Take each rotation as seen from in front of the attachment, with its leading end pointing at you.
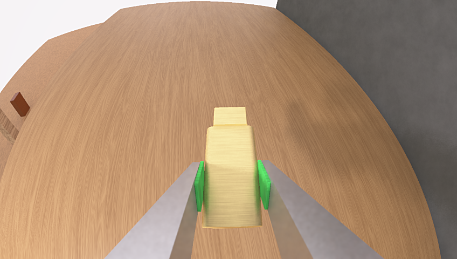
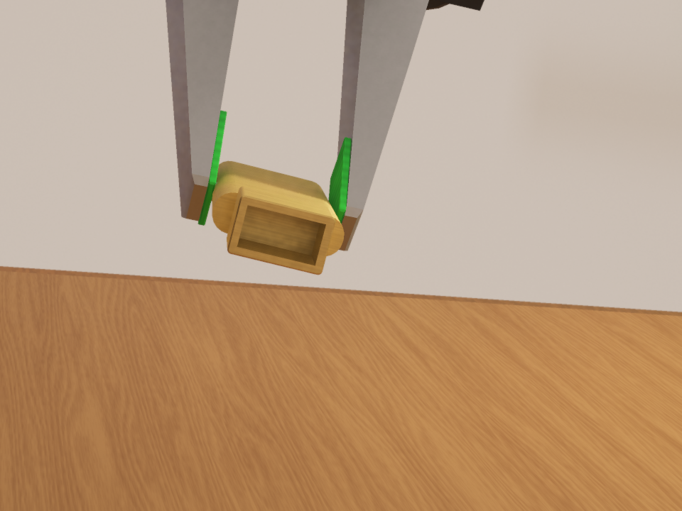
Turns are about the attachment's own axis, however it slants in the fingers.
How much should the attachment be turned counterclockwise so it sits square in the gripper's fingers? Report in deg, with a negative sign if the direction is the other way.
+2
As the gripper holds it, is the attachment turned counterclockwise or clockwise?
Clockwise
